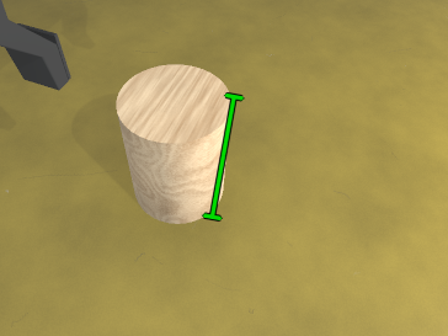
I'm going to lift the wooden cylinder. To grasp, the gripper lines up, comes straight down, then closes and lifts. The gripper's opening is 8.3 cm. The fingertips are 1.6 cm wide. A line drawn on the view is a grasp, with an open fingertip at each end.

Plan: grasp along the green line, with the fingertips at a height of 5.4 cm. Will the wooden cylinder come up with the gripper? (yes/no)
no
